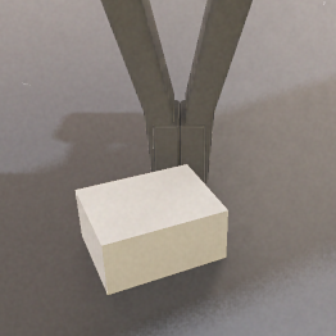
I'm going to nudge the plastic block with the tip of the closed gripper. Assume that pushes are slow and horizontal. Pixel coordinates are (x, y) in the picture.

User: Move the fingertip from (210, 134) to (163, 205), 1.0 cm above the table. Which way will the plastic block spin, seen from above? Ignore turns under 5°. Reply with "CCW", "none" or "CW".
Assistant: CW
